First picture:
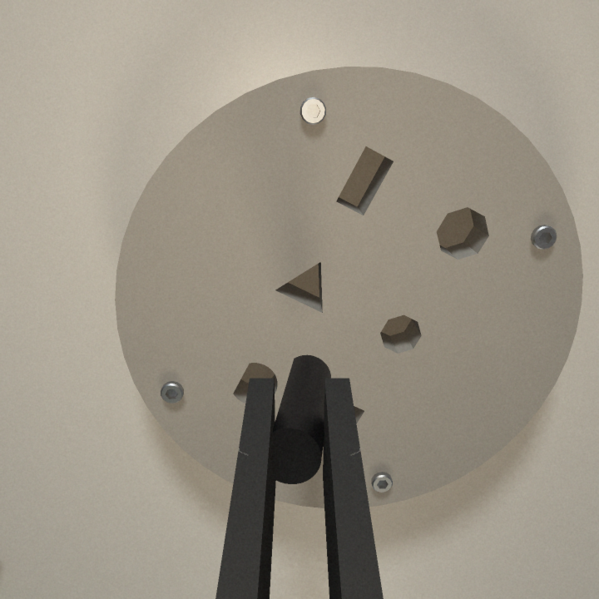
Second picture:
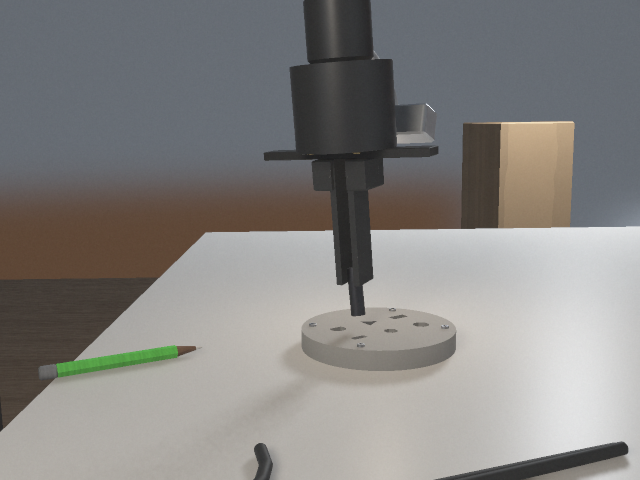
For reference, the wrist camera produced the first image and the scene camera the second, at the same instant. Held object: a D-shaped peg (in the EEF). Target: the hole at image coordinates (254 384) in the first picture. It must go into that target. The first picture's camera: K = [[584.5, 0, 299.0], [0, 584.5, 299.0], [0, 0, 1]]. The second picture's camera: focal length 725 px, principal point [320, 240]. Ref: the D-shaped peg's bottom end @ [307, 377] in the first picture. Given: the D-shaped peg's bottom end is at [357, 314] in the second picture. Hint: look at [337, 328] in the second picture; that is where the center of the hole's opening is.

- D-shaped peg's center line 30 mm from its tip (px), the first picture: [292, 445]
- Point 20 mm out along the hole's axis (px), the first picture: [250, 428]
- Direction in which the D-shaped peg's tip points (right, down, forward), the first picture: [0.10, -0.27, 0.96]
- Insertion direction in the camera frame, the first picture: [-0.03, -0.33, 0.94]
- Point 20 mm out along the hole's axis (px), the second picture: [337, 301]
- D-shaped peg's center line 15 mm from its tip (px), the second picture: [355, 293]
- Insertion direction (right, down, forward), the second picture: [0.01, 0.99, 0.16]
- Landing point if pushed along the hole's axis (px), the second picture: [358, 328]
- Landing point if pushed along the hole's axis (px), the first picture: [305, 358]
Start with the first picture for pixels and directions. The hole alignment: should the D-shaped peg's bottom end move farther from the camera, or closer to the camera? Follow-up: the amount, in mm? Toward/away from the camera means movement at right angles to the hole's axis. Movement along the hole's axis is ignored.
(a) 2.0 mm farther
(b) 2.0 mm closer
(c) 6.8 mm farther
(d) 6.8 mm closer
c
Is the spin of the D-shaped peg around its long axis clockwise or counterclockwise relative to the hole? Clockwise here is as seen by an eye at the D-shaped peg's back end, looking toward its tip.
Counterclockwise
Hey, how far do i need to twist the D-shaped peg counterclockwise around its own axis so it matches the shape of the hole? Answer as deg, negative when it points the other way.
-27
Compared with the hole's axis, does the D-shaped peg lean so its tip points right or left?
Right
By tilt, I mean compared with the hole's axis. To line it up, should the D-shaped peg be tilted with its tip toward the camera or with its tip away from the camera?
Tilt it 3° with its tip toward the camera.
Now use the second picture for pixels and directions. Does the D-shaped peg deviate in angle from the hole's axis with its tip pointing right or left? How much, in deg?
Right, 5°
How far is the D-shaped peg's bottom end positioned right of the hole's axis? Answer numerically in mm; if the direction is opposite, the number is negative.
+14.2
